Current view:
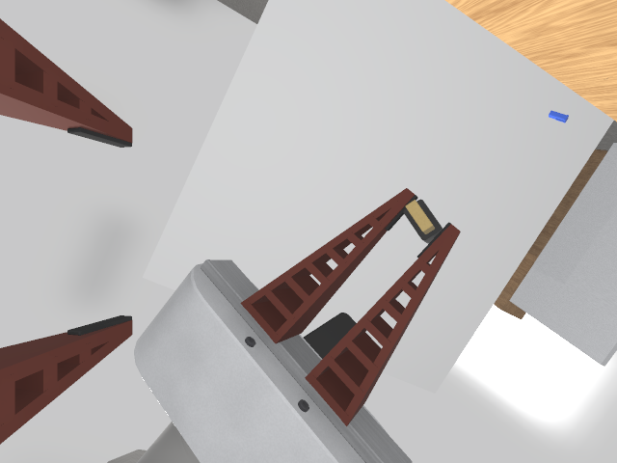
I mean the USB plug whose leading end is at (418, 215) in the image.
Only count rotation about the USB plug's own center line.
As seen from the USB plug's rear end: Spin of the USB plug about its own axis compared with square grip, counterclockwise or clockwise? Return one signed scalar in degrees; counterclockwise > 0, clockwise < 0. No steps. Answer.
15

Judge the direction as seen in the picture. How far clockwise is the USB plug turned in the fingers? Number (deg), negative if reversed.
15
